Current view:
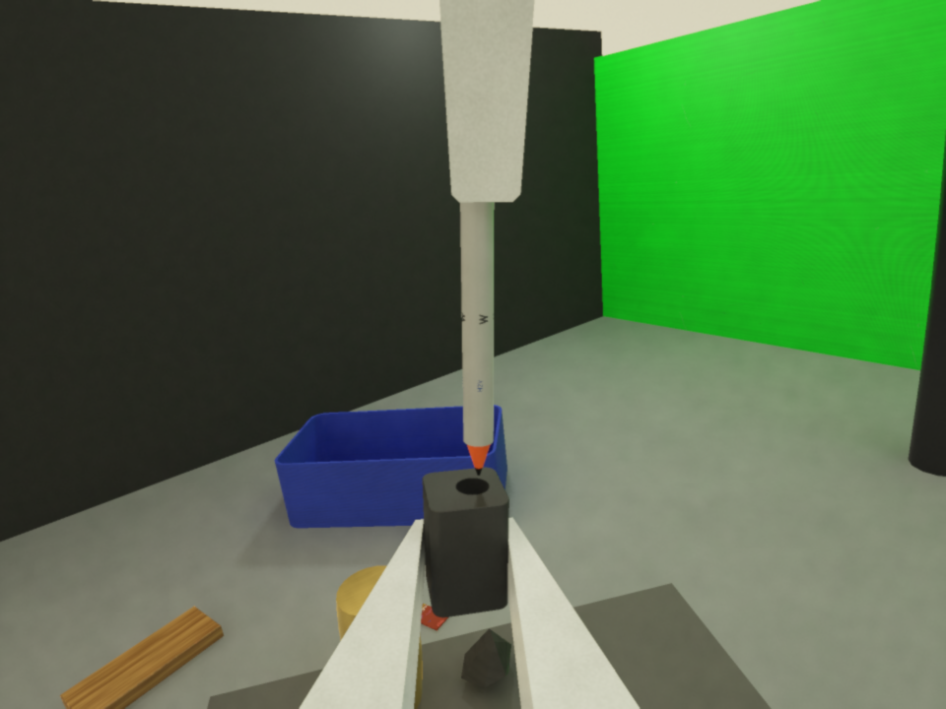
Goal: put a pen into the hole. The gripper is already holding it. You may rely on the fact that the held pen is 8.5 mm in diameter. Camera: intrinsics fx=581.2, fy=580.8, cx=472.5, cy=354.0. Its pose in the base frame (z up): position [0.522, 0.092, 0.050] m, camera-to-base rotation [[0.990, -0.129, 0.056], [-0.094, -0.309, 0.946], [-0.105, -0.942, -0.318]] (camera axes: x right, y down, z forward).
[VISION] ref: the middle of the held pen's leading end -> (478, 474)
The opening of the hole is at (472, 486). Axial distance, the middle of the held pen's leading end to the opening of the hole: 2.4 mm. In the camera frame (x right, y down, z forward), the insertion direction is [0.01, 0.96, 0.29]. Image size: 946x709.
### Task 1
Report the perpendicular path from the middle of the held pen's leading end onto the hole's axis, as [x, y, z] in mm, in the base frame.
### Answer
[-2.0, -2.0, 0.2]
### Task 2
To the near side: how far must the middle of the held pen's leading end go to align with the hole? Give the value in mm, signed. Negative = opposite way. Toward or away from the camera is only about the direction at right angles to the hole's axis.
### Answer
2.2
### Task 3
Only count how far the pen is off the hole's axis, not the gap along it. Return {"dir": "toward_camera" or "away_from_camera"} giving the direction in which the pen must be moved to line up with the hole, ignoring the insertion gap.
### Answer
{"dir": "toward_camera"}
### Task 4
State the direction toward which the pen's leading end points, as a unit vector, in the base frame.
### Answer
[-0.10, -0.02, -0.99]
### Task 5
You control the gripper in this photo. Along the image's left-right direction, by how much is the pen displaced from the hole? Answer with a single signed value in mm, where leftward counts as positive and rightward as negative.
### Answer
-1.8 mm
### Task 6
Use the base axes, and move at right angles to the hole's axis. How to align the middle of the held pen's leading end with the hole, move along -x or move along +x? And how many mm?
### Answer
2.0 mm -x
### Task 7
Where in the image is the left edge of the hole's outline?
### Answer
(455, 486)
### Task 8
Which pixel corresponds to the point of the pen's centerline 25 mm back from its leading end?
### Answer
(478, 394)
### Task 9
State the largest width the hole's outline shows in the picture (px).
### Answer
34
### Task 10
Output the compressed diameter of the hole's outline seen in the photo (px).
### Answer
17
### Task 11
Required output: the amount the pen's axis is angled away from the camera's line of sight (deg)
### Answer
61
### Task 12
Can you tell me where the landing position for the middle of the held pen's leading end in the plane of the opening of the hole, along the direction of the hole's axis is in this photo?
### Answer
(478, 482)
